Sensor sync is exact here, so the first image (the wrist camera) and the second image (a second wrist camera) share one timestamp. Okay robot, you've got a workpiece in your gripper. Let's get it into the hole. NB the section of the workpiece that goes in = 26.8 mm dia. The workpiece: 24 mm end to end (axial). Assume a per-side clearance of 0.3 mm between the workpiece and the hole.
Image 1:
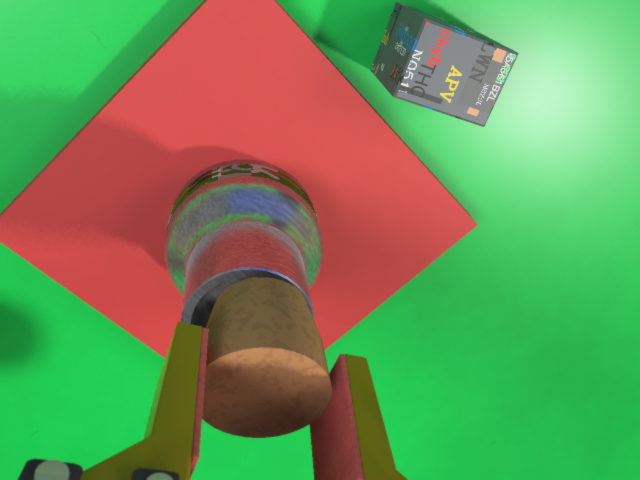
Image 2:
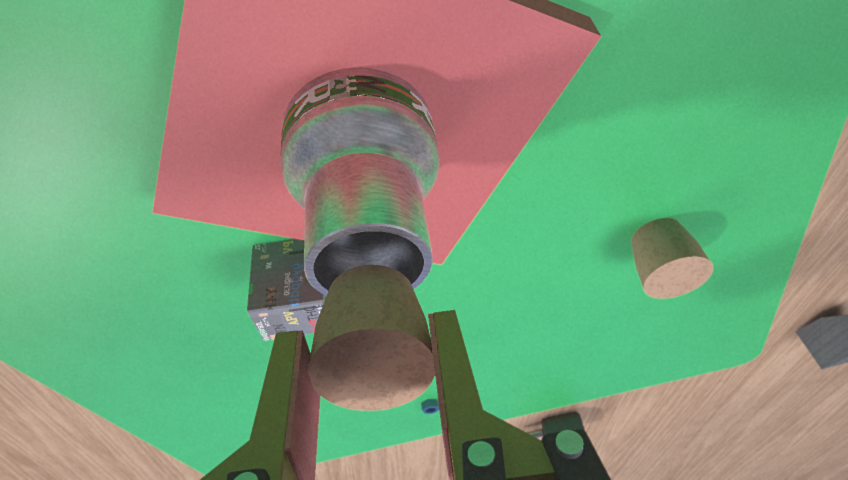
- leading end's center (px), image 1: (260, 312)
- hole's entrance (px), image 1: (248, 326)
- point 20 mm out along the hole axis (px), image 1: (251, 379)
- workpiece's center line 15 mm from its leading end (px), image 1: (261, 362)
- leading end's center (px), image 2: (371, 296)
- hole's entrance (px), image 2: (369, 267)
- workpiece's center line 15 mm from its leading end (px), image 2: (372, 341)
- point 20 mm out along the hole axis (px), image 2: (374, 336)
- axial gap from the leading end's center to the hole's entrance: 0.39 cm
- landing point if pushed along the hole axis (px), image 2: (370, 284)
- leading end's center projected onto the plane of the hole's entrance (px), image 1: (260, 303)
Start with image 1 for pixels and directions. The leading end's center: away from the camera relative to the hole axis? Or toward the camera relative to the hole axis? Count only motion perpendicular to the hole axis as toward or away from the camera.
toward
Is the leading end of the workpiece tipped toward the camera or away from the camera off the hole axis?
toward
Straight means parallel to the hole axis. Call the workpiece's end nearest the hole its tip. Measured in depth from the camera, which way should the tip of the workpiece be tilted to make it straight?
Away from the camera
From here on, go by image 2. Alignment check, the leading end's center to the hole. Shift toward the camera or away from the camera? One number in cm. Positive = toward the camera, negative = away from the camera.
0.70
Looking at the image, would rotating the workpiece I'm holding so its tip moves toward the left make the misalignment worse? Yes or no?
No
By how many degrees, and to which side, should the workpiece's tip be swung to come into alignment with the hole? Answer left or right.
2 degrees, left
